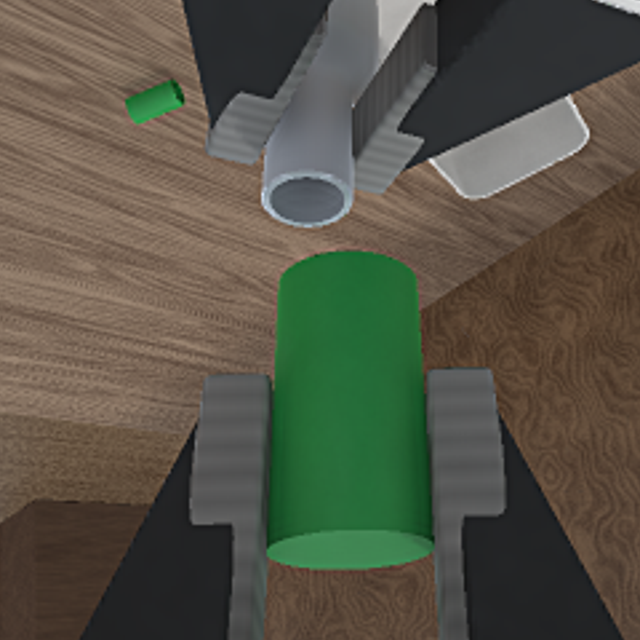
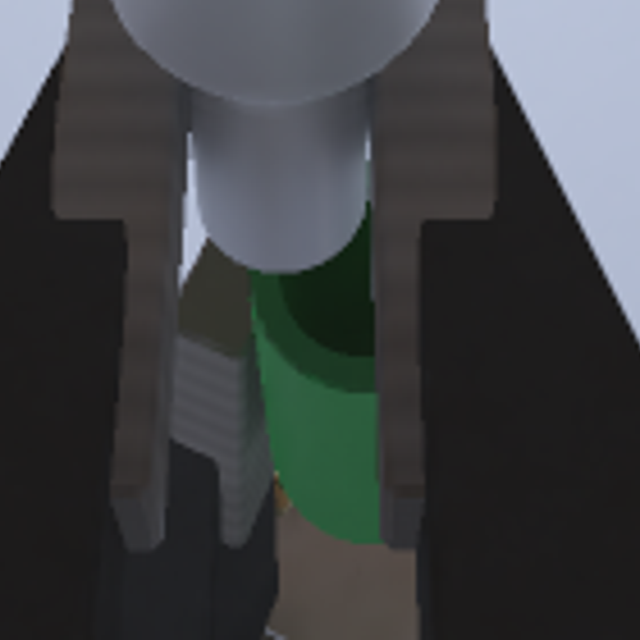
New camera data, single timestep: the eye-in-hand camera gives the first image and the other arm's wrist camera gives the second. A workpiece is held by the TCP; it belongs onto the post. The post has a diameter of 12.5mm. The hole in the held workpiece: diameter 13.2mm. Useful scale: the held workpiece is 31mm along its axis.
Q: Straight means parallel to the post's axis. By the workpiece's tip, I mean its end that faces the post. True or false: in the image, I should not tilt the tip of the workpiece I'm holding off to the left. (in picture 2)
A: True

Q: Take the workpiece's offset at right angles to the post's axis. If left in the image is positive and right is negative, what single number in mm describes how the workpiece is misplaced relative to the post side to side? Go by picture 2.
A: -6 mm

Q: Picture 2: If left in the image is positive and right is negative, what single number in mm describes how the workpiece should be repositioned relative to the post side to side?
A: +6 mm

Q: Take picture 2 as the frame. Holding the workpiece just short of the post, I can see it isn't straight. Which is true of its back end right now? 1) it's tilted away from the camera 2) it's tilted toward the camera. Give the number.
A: 1

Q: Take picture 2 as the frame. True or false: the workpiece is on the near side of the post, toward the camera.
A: False

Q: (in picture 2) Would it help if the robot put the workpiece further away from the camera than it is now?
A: No
